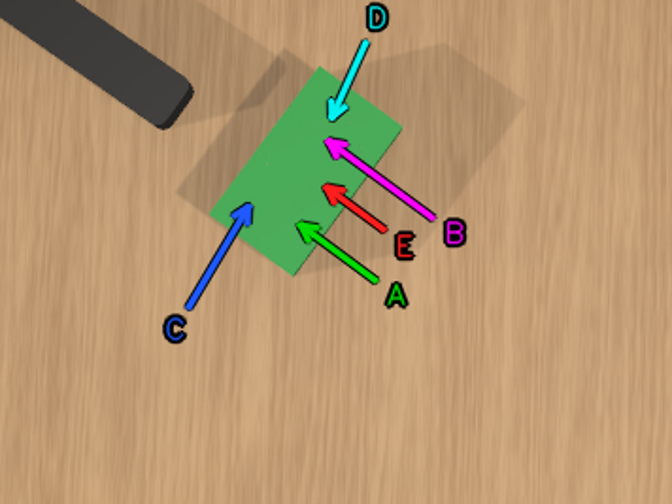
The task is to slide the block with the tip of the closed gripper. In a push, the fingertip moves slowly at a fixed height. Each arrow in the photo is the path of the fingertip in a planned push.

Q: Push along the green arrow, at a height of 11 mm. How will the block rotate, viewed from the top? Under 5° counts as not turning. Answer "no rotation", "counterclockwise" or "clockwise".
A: clockwise

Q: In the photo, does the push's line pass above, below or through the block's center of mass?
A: Below it

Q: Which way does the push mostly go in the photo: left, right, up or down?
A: left

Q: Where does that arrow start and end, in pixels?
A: From [375, 280] to [300, 225]
